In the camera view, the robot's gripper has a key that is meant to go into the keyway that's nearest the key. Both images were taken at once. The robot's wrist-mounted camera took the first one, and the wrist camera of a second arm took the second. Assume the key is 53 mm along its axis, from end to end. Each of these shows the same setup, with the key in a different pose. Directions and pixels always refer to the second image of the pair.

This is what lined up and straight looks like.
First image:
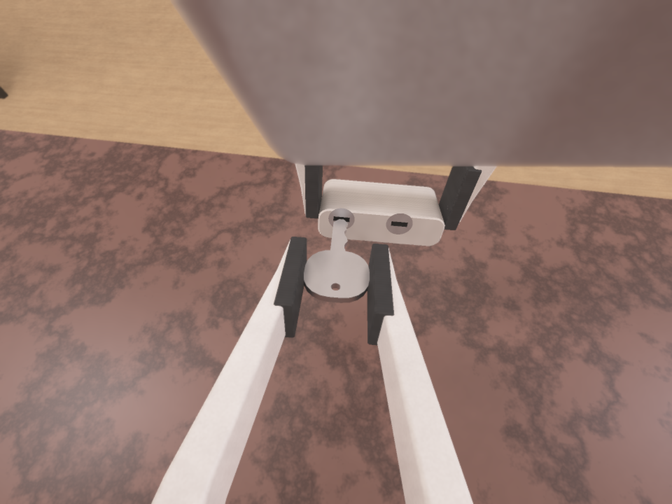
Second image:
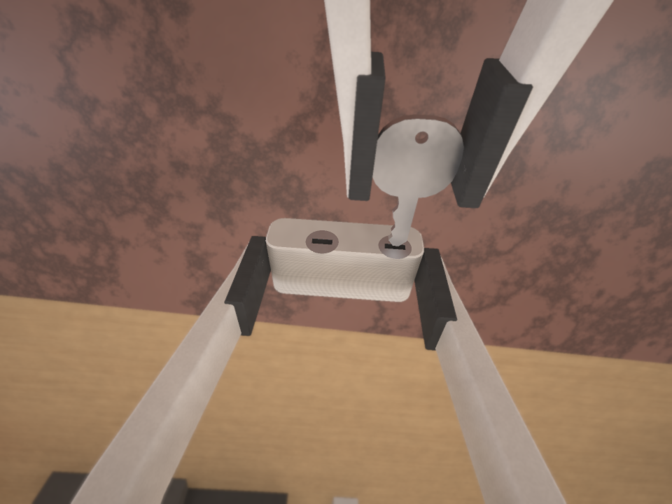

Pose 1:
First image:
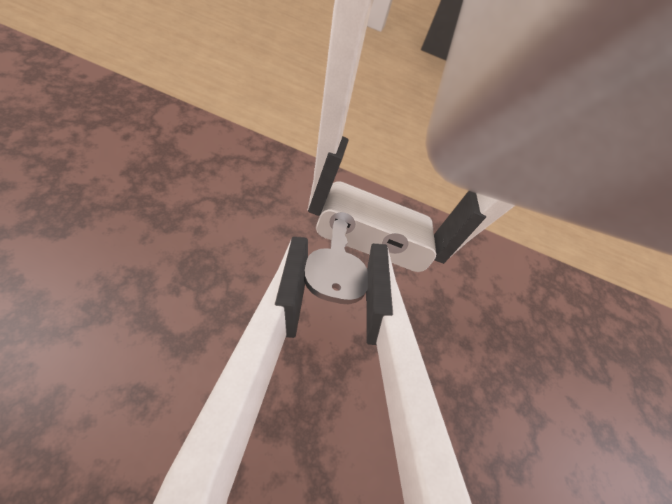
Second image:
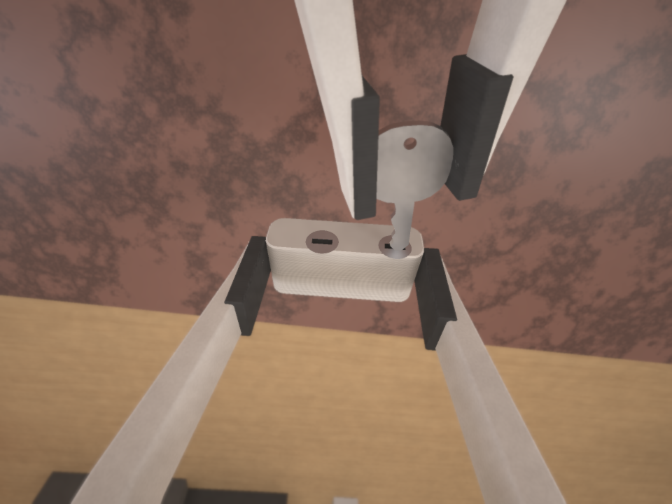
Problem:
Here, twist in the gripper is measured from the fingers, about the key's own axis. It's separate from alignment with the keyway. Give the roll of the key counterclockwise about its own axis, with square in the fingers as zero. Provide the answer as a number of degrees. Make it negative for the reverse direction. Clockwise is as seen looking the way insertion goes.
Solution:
-11.5
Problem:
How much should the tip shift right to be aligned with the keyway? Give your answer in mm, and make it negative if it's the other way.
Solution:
-1
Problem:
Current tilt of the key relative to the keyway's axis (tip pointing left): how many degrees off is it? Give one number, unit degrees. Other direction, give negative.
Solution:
-5.3
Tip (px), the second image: (397, 248)
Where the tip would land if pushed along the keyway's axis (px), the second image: (397, 249)

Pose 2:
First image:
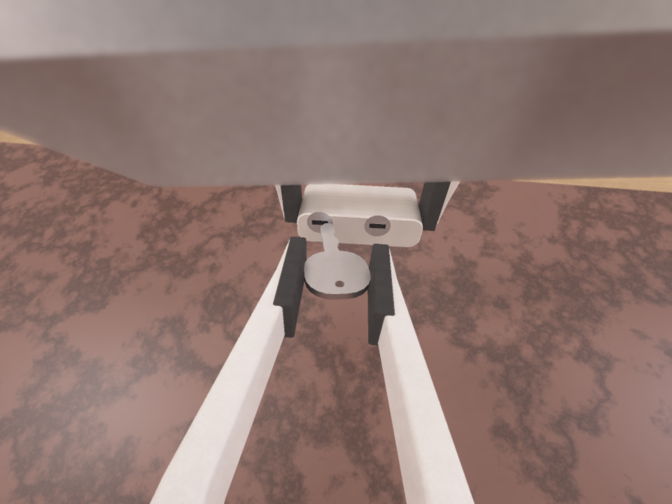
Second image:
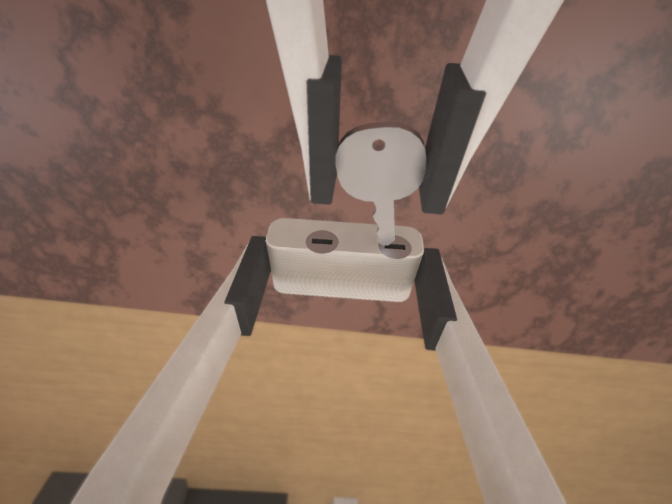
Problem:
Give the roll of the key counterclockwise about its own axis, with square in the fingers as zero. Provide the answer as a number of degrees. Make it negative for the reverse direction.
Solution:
+0.5
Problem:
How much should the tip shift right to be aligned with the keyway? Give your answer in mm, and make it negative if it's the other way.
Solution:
+4
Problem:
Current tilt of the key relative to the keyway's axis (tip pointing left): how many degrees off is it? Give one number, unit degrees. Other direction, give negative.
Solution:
-9.4
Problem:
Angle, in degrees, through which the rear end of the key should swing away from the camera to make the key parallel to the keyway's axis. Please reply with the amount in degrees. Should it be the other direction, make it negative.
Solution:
+6.9
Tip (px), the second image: (385, 243)
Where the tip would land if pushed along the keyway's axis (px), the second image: (384, 246)

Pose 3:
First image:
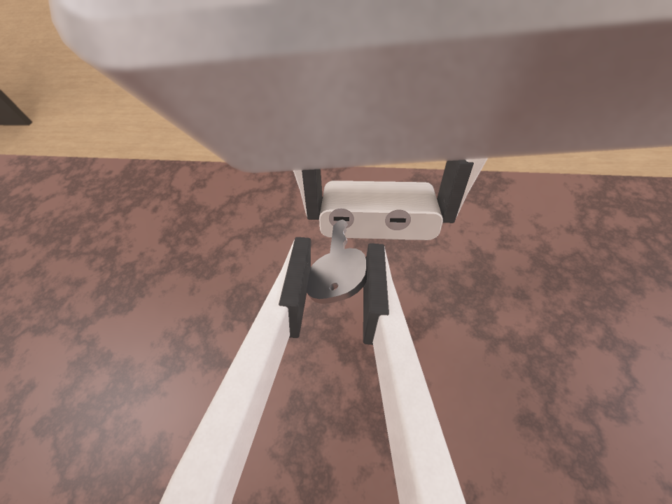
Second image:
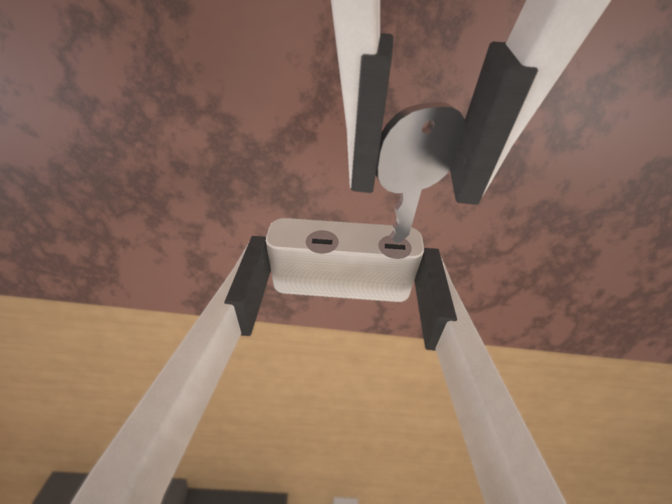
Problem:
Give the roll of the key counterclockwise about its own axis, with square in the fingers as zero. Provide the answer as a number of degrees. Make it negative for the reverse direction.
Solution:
+26.5
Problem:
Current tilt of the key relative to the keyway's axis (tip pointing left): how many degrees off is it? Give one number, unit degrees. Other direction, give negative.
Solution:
+0.2
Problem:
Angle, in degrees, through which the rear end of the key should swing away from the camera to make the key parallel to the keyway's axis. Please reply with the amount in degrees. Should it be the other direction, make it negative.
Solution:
+0.8
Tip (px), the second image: (397, 240)
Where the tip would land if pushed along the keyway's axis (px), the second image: (394, 251)
